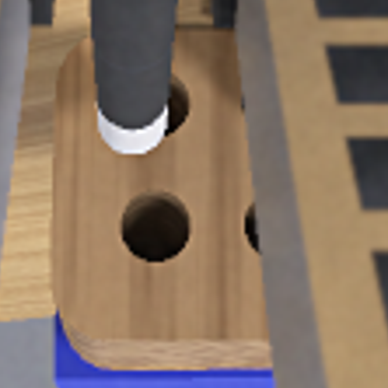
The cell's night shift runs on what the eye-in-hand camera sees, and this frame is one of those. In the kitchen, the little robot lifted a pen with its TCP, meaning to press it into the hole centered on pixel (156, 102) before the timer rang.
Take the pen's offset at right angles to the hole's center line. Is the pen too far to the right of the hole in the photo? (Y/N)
N
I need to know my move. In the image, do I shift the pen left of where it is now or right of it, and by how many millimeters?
Right of it, 3.2 mm
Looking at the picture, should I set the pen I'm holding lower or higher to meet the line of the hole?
higher
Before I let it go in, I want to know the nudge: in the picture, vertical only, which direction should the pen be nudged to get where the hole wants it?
Up
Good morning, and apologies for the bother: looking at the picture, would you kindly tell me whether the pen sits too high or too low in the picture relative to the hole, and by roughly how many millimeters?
Too low, by 5.6 mm
